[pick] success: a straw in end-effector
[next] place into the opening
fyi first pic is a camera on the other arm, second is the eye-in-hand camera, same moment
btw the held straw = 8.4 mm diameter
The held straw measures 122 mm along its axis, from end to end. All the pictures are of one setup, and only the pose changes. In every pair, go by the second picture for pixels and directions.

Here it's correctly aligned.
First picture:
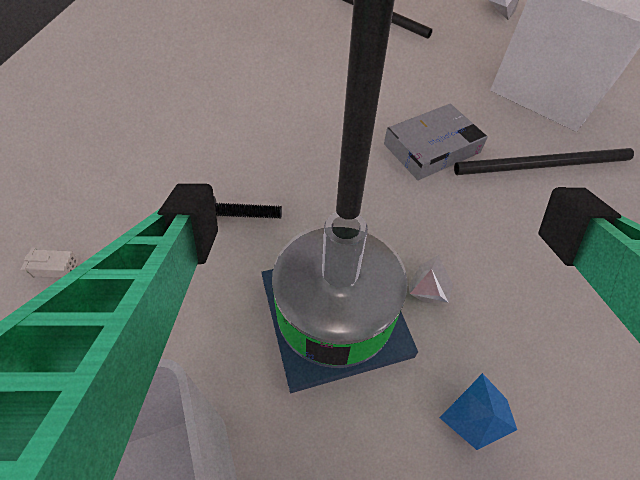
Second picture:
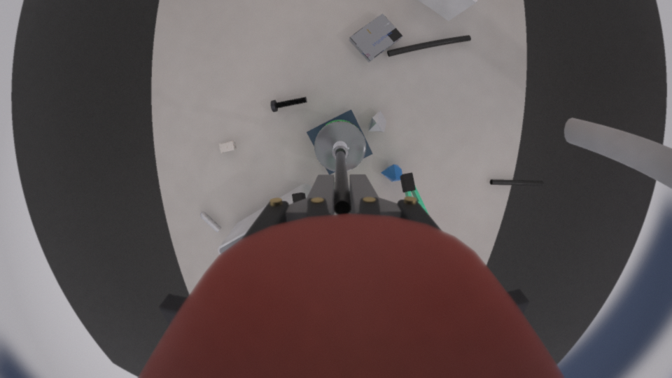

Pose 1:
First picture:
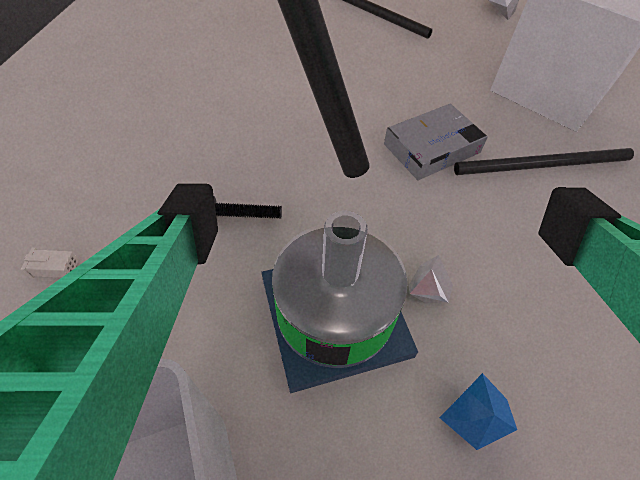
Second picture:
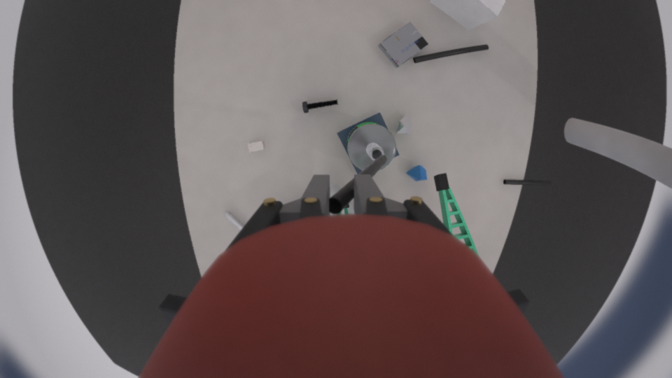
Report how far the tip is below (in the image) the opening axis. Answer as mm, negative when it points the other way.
-1
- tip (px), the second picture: (382, 159)
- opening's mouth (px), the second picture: (376, 154)
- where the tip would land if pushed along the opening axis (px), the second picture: (377, 153)

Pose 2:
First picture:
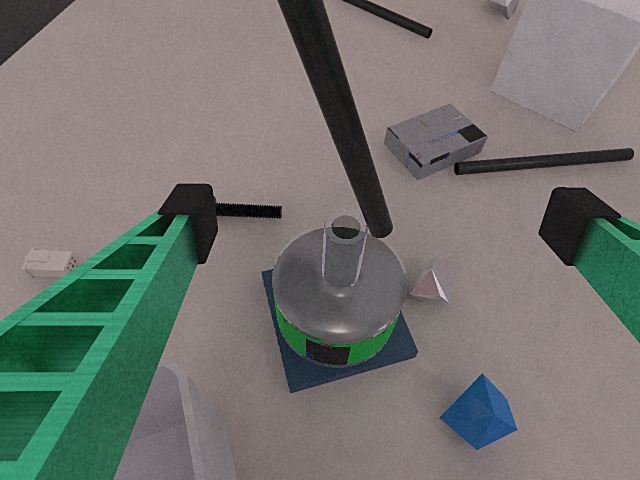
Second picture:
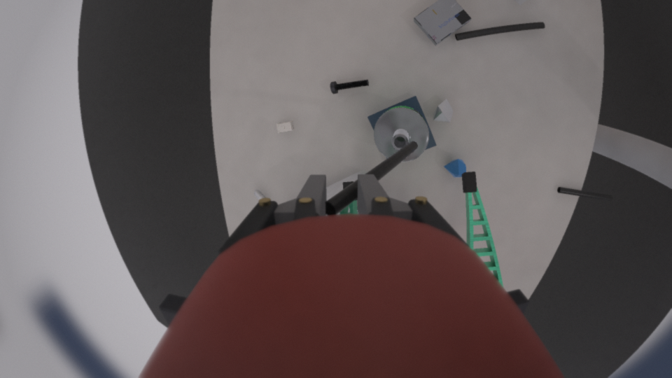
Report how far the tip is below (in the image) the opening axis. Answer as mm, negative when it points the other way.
+1
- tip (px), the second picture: (413, 145)
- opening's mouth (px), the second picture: (399, 142)
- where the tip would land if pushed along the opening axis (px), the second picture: (413, 144)

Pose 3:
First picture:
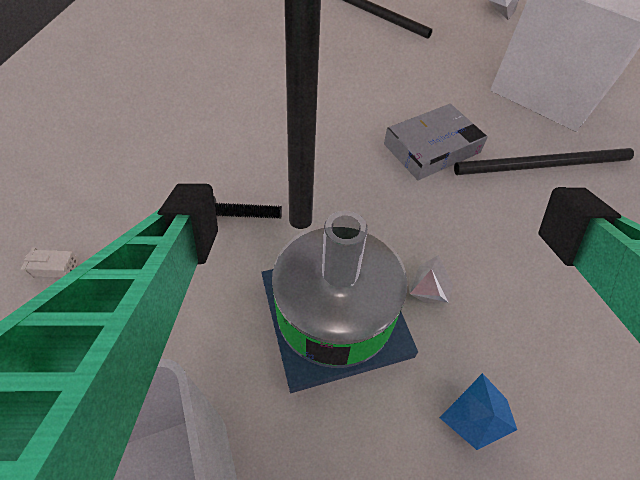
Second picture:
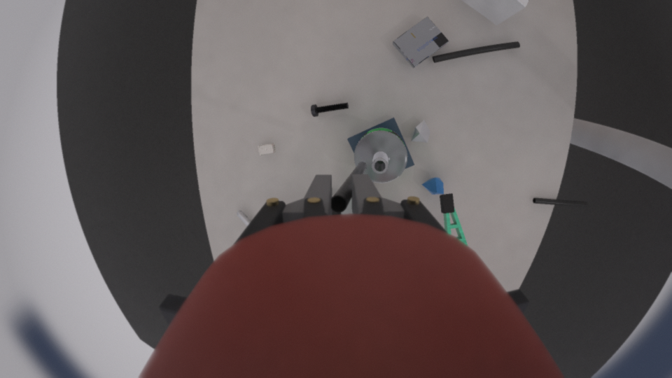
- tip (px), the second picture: (362, 166)
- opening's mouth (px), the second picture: (379, 166)
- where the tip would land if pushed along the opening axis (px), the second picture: (362, 165)

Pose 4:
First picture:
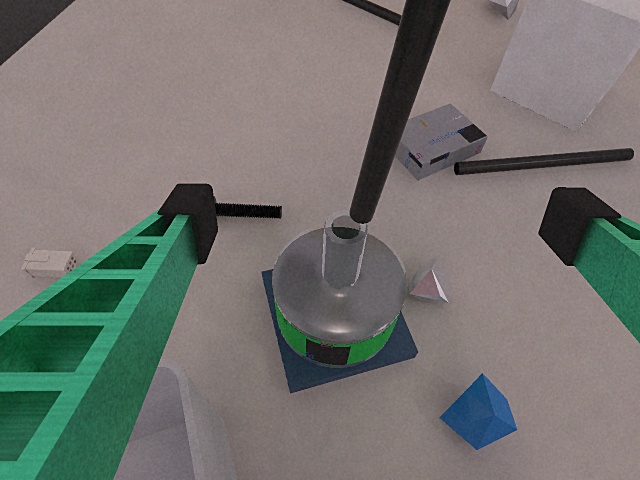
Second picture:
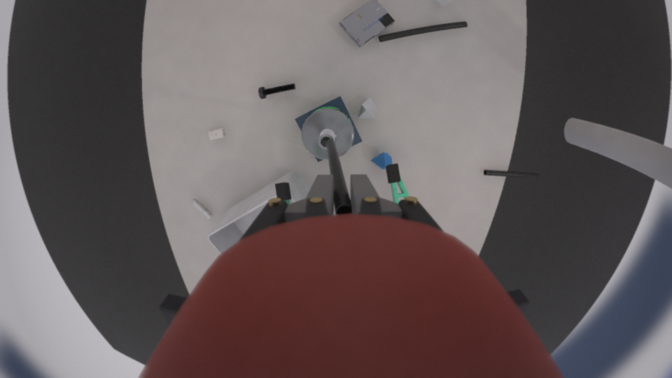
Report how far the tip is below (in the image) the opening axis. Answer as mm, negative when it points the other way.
-1
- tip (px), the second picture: (330, 143)
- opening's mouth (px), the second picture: (326, 141)
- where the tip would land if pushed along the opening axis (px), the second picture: (330, 141)

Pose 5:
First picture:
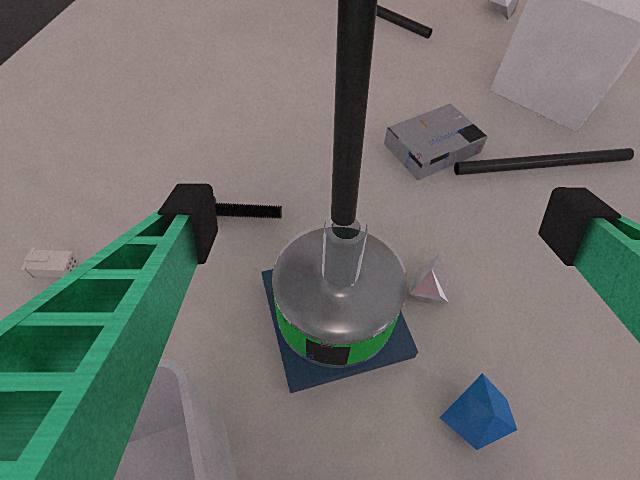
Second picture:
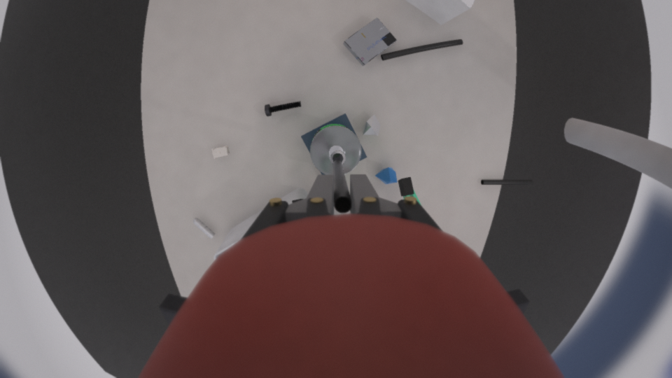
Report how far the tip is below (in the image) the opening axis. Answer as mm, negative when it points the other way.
+4
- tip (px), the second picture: (337, 164)
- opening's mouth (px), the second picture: (337, 158)
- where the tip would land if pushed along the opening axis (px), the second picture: (336, 161)
